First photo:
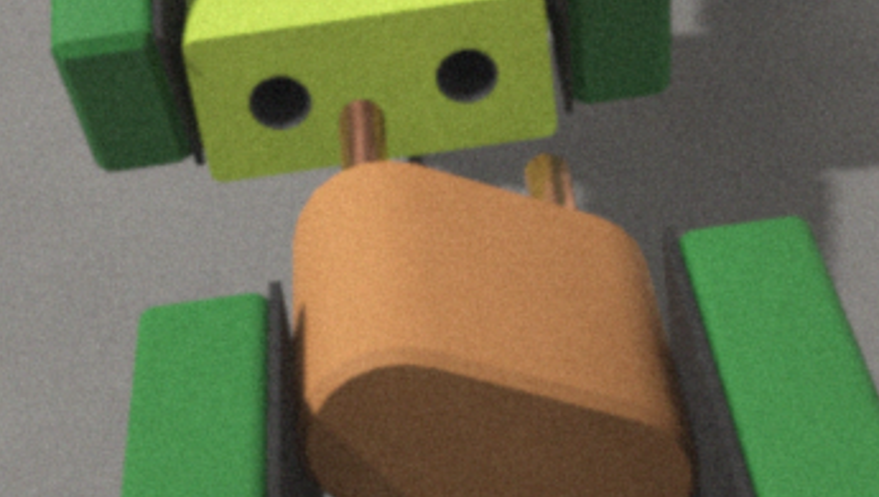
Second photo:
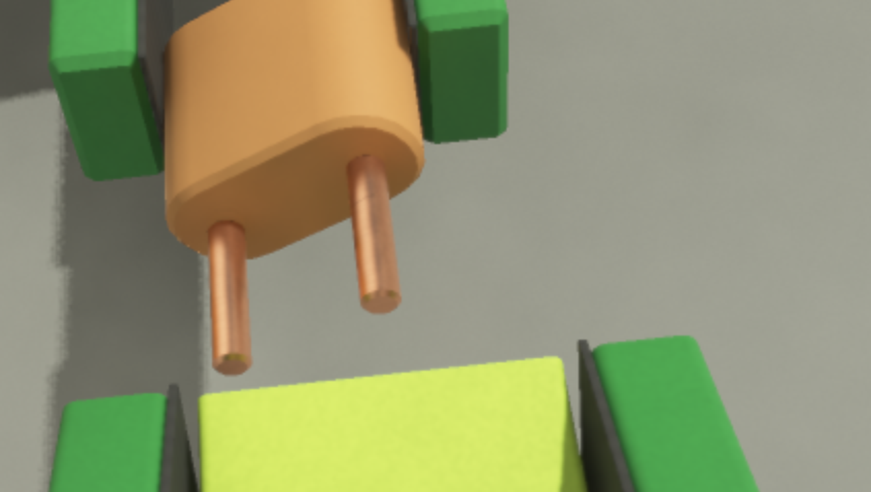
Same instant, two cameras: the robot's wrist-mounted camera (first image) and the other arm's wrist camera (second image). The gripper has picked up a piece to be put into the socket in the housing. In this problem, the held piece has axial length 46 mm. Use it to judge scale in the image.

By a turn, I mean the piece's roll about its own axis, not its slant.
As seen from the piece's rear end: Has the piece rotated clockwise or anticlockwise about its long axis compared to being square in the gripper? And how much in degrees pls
clockwise, 28°
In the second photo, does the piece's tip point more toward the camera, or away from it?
toward
